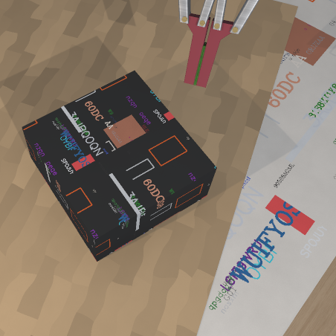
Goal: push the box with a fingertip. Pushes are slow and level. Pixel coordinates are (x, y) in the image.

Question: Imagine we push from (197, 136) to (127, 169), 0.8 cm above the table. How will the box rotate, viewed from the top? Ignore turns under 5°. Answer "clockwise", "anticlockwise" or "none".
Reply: none
